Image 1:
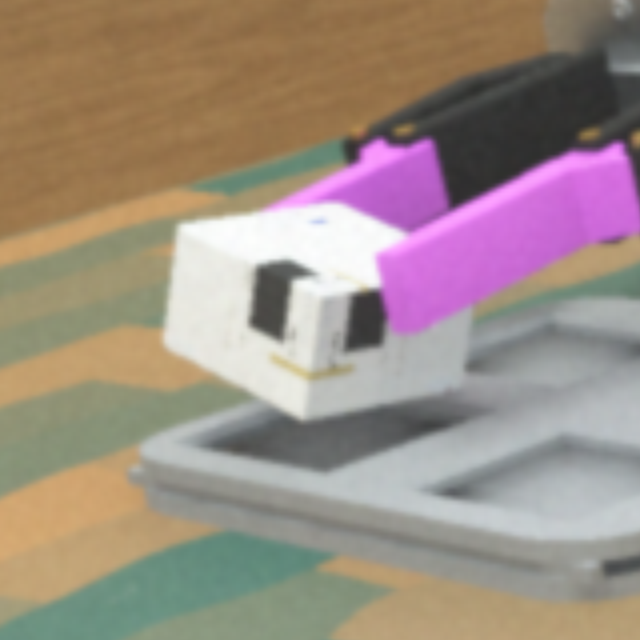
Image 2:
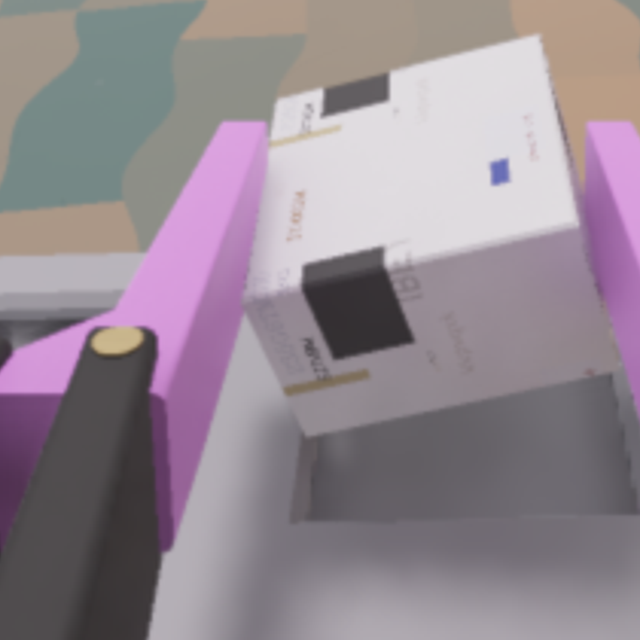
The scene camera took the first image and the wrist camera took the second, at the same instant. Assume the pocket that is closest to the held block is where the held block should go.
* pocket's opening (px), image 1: (333, 426)
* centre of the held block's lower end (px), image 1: (311, 368)
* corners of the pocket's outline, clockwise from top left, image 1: (182, 441), (340, 386), (486, 411), (325, 469)
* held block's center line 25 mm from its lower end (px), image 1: (327, 255)
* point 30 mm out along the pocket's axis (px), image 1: (317, 287)
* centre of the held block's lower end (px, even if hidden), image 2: (455, 287)
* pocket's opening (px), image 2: (467, 383)
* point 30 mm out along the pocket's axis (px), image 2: (463, 219)
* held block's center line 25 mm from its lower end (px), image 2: (409, 163)
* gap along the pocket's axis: 14.0 mm
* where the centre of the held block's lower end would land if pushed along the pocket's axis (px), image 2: (457, 359)
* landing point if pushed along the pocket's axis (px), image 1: (319, 433)

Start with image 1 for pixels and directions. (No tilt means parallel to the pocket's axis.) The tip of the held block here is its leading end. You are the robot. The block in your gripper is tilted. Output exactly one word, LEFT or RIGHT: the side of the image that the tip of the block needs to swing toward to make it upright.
RIGHT

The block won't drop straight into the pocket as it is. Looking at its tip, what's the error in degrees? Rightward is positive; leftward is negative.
-13.9°

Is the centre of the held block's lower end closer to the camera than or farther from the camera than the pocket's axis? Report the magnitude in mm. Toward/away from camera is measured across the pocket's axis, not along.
closer, 4.5 mm

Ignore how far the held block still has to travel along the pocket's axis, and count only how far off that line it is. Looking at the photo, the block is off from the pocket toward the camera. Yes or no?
Yes

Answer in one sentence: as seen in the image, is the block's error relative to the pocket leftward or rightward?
Its error is leftward.

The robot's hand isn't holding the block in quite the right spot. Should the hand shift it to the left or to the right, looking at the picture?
It should shift it to the right.

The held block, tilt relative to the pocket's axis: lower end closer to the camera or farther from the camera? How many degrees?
farther, 6.8°

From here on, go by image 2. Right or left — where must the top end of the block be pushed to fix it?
It must be pushed to the right.

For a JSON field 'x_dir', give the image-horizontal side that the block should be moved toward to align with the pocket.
right
